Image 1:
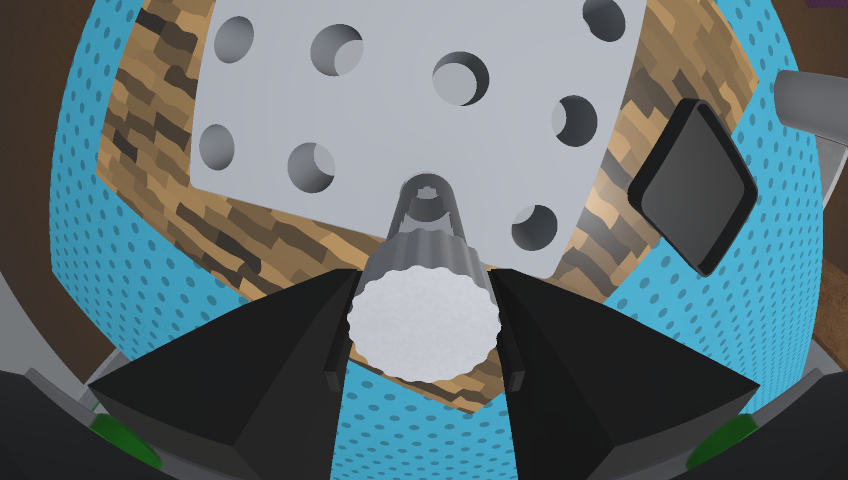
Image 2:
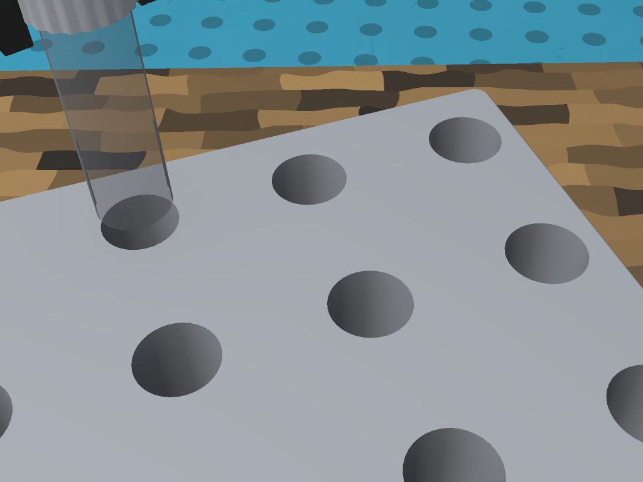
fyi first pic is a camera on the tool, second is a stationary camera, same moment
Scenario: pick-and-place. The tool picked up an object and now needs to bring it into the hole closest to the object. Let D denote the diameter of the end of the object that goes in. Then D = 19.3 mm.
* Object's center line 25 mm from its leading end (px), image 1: (426, 224)
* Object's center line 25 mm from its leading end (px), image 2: (114, 127)
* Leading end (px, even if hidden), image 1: (427, 199)
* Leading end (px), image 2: (135, 205)

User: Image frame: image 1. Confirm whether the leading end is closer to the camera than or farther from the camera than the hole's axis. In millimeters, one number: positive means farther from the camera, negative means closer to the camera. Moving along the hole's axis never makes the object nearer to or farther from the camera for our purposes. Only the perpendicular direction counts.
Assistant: -1.5

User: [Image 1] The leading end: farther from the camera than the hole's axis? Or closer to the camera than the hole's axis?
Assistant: Closer
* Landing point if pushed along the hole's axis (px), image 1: (427, 193)
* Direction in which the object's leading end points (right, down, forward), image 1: [0.02, -0.41, 0.91]
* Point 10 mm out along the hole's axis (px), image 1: (425, 205)
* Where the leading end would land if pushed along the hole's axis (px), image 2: (140, 225)
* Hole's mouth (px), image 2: (140, 221)
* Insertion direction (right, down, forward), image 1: [0.02, -0.41, 0.91]
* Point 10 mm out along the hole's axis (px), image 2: (132, 193)
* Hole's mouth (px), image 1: (425, 197)

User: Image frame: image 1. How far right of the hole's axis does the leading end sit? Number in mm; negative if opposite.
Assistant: 0.5

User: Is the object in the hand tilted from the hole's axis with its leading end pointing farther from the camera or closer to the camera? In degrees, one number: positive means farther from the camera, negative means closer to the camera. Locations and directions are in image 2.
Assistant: 0

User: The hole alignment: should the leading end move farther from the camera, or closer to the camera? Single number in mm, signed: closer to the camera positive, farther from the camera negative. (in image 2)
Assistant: -1.6

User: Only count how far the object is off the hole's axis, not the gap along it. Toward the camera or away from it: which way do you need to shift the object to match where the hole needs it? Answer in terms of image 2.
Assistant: Away
